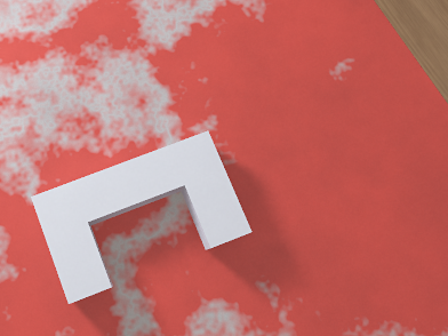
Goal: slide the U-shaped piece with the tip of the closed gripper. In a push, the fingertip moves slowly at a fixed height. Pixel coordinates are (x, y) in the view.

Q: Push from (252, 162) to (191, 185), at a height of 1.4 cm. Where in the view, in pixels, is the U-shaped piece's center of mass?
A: (136, 206)

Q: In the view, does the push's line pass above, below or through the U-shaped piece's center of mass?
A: Through it

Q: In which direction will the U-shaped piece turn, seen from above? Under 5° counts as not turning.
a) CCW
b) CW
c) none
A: c
